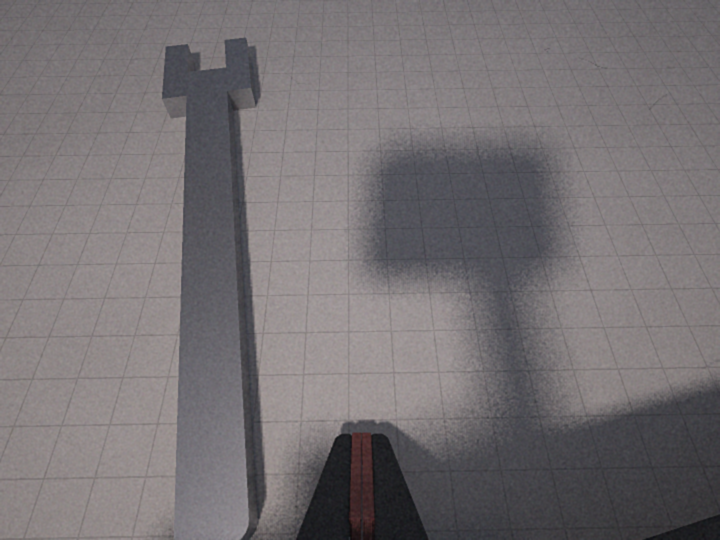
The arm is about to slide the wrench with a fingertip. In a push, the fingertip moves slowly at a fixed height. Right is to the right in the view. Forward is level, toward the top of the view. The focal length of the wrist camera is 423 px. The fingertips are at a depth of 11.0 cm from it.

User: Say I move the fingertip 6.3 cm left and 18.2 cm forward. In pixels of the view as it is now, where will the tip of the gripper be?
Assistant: (230, 42)

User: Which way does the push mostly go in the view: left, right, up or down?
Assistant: up

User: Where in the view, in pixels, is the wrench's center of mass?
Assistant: (212, 194)

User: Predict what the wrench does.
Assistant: It slides, and turns counterclockwise by about 10° (seen from above).

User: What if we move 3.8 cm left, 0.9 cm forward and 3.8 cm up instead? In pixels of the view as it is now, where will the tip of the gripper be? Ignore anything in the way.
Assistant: (166, 359)

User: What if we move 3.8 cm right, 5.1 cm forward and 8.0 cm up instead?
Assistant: (596, 21)

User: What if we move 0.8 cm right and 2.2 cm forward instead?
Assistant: (390, 360)
